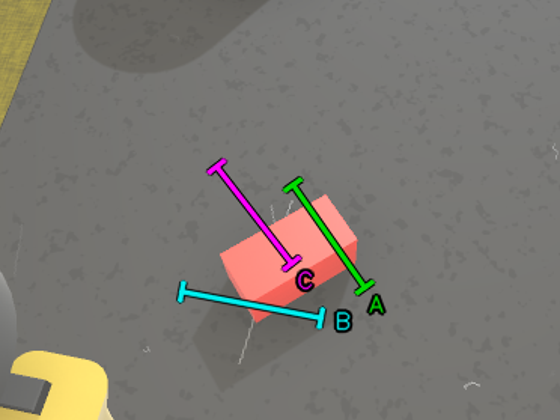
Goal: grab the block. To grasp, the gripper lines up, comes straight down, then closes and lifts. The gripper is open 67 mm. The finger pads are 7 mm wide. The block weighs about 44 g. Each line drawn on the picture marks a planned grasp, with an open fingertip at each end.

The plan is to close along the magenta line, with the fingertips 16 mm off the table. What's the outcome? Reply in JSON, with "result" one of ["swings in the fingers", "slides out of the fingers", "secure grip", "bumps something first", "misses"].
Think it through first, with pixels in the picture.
Open fingertips: [216, 166] and [291, 263]
Way in: a finger hits the block at [296, 248].
Answer: {"result": "bumps something first"}
